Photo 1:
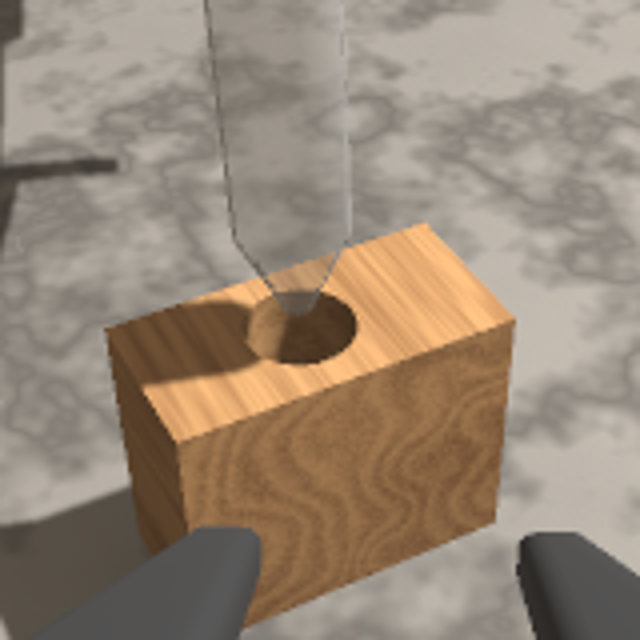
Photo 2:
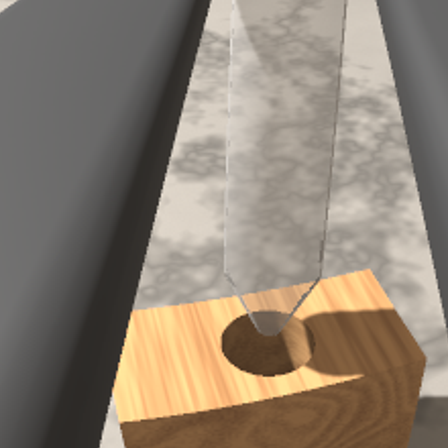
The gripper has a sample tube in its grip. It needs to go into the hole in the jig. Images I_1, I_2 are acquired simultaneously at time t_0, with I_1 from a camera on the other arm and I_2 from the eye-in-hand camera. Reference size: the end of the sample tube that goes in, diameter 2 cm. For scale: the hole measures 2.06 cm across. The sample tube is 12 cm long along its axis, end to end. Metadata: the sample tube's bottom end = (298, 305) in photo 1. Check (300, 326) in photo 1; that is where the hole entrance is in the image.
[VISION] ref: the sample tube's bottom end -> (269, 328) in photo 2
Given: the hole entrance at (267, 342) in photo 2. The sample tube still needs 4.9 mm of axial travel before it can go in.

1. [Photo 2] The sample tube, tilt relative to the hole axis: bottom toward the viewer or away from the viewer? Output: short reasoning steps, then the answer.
Bottom at (269, 328)
50 mm back along its center line: (281, 138)
If it were straight, that would be at (270, 147)
The difference has a component of 10.4 px away from the viewer
At about 2.98 px/mm, that's 10.4 / 2.98 = 3.5 mm
Its upper end leans asin(3.5 / 50) = 4° that way, so its bottom points toward the viewer
=> Toward

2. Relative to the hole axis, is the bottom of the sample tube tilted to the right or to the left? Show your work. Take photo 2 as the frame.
Bottom at (269, 328)
50 mm back along its center line: (281, 138)
If it were straight, that would be at (270, 147)
The difference has a component of 10.1 px to the right
At about 5.47 px/mm, that's 10.1 / 5.47 = 1.8 mm
Its upper end leans asin(1.8 / 50) = 2° that way, so its bottom points to the left
=> Left
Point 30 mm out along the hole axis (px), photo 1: (294, 186)
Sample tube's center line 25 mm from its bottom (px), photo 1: (289, 194)
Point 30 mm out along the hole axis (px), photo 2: (268, 247)
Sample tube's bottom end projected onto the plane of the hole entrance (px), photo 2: (268, 342)
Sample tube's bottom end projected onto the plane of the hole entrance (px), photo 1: (298, 326)

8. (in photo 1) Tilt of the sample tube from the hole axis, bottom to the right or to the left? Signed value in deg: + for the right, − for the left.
2

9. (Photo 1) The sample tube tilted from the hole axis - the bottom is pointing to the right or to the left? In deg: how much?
2° right
